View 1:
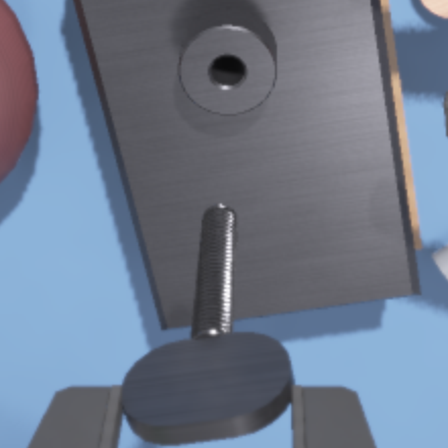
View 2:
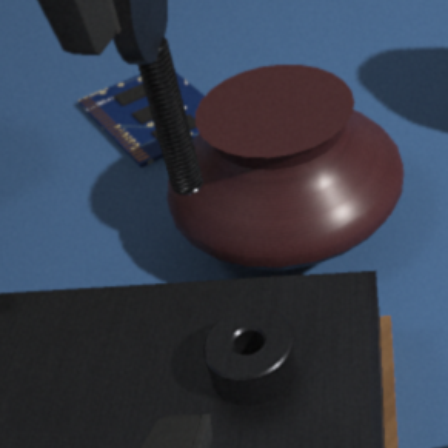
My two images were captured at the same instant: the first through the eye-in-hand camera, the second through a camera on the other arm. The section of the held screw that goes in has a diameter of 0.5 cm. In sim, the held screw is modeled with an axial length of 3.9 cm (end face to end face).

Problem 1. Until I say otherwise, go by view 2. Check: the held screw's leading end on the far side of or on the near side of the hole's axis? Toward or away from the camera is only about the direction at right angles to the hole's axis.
far side

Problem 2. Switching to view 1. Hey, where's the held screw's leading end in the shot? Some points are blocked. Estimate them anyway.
[220, 218]

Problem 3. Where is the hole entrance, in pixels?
[227, 72]

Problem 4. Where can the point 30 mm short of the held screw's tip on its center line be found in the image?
[209, 371]

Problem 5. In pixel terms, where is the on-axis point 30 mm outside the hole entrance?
[220, 162]

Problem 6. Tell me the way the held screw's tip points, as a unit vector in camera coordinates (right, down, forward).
[0.00, -0.40, 0.92]

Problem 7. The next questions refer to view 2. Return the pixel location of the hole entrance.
[248, 340]

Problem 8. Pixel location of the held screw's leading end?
[187, 185]

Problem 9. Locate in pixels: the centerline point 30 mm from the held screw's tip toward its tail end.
[143, 19]

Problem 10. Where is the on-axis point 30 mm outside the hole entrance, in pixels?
[220, 225]

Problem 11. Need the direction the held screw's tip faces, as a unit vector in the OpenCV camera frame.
[0.04, 0.78, 0.62]

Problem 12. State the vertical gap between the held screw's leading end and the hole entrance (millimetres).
38.8 mm

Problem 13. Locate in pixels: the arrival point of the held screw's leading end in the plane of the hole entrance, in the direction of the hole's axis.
[228, 340]

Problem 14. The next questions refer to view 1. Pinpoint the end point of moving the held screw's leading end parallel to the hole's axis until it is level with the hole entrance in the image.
[229, 91]
